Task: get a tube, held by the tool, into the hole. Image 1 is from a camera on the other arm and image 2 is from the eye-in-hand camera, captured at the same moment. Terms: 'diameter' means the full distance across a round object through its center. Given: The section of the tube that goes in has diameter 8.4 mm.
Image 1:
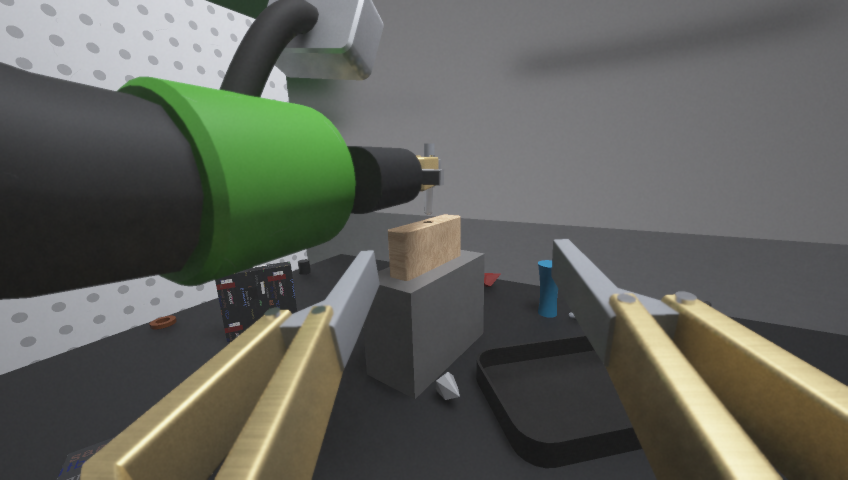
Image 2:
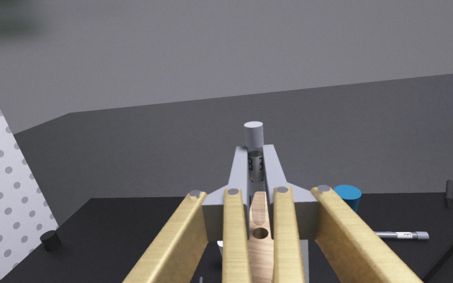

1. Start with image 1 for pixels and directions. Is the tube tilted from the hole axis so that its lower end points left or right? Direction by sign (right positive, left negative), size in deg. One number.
-2
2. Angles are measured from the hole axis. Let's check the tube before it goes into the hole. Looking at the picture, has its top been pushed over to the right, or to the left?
Right
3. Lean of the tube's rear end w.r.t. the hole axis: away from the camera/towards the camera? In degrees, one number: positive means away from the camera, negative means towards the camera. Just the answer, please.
-1
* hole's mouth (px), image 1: [428, 222]
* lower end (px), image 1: [428, 214]
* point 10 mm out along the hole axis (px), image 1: [428, 212]
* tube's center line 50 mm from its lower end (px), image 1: [429, 162]
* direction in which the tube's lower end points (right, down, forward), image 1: [-0.01, 0.97, 0.25]
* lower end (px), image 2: [259, 223]
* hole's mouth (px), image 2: [260, 233]
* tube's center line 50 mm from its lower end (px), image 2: [255, 153]
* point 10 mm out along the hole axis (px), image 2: [259, 220]
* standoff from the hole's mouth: 7.1 mm
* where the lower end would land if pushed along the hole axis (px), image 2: [260, 232]
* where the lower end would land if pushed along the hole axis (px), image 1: [428, 222]
